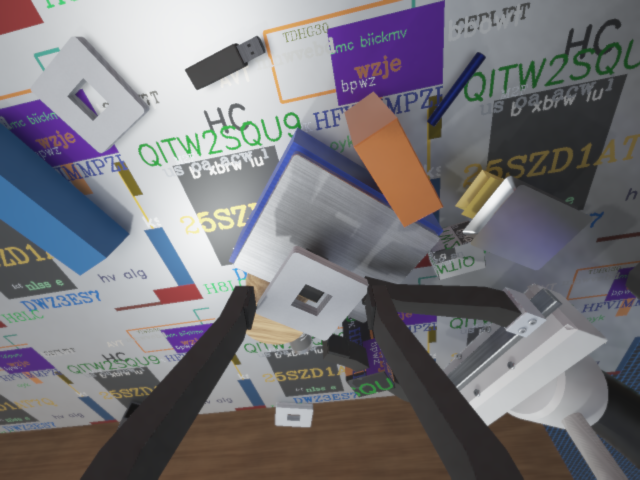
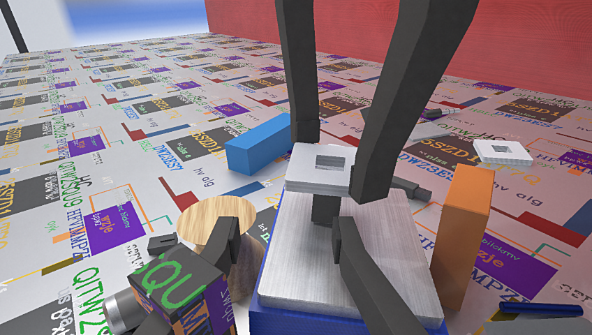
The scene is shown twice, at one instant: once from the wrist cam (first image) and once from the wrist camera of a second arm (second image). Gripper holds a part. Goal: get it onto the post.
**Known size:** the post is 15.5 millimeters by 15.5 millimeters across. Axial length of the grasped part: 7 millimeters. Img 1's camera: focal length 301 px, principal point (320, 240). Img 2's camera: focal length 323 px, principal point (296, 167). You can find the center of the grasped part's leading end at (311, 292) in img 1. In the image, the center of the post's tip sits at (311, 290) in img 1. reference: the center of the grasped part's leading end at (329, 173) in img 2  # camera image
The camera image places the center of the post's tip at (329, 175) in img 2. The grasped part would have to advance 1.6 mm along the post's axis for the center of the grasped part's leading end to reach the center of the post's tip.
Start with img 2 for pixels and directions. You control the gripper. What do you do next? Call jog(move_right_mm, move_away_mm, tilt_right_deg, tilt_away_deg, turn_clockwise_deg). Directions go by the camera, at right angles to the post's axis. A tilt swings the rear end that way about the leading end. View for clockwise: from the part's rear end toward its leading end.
jog(0.0, -0.1, 0, 0, 0)
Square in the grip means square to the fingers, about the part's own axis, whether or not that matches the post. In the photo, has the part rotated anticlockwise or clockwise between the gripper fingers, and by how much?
It has rotated 31° clockwise between the fingers.
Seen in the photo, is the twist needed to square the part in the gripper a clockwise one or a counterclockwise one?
It's a counterclockwise twist.
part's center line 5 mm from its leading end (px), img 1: (311, 298)
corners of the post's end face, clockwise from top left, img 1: (307, 278), (326, 287), (315, 302), (296, 293)
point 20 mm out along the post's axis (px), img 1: (312, 317)
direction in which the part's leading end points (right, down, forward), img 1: [-0.03, -0.50, 0.87]
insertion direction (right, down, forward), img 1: [-0.03, -0.50, 0.87]
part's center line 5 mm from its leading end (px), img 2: (330, 165)
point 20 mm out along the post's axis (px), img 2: (332, 143)
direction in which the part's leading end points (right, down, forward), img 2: [-0.04, 0.87, 0.49]
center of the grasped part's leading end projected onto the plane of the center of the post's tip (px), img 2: (329, 175)
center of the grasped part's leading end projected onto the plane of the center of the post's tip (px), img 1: (311, 290)
